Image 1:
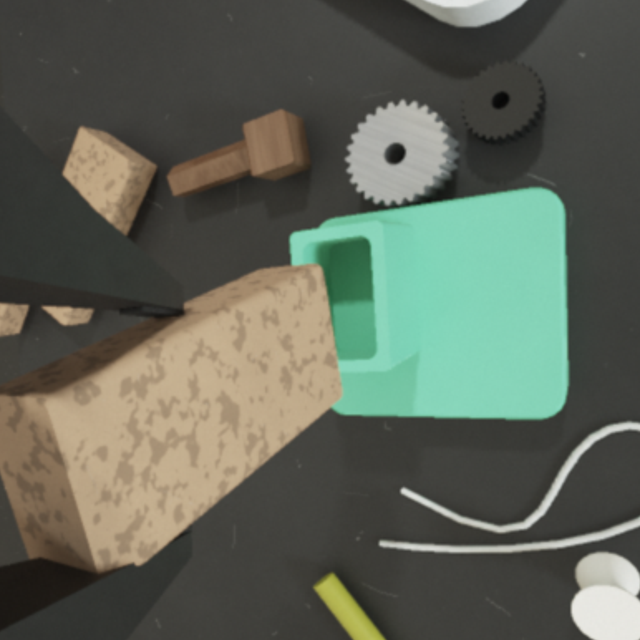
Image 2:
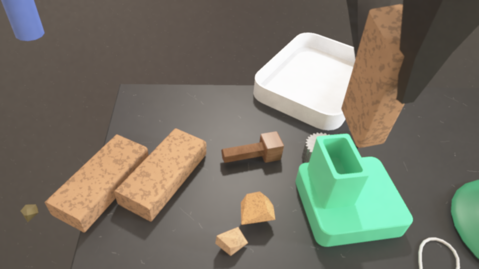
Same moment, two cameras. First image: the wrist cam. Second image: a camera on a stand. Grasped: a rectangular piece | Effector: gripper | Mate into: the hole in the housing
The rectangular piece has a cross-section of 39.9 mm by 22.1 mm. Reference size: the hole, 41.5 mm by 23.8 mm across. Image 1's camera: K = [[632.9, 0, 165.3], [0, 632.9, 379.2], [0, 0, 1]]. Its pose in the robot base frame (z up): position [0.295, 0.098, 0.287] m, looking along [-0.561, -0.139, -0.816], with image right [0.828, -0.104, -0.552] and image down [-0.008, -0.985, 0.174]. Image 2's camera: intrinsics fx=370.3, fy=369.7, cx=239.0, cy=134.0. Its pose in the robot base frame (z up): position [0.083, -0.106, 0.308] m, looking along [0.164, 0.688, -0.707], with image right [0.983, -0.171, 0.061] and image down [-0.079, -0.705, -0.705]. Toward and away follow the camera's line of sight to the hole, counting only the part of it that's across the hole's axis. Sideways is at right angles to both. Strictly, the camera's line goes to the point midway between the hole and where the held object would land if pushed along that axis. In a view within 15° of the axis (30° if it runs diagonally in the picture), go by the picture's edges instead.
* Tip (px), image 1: (297, 334)
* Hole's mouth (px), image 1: (339, 300)
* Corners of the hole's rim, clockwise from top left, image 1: (301, 243), (370, 234), (377, 359), (310, 361)
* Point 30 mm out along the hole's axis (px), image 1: (306, 307)
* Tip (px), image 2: (362, 124)
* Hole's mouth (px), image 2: (342, 155)
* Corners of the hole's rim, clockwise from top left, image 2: (321, 139), (346, 137), (364, 172), (337, 174)
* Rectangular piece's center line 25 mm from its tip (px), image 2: (369, 104)
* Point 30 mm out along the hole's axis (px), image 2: (351, 130)
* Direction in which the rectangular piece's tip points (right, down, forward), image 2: [0.06, 0.54, 0.84]
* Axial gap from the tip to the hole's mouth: 43.6 mm
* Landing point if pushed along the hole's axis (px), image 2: (347, 160)
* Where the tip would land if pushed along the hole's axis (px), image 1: (346, 320)

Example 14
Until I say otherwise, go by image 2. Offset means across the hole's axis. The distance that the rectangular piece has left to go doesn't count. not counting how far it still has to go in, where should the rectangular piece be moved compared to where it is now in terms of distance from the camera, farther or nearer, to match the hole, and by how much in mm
farther, 4.2 mm

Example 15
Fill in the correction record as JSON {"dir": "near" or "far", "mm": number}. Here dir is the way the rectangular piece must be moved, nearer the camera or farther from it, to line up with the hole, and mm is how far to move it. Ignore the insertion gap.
{"dir": "far", "mm": 4.2}

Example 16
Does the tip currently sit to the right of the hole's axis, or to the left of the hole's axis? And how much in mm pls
5.8 mm right

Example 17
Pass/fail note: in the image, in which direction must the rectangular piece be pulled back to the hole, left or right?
Left

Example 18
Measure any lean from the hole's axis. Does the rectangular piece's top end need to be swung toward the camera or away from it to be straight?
The top end needs to be swung away from the camera.

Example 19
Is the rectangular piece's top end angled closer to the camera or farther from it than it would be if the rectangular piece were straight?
It's angled closer to the camera.
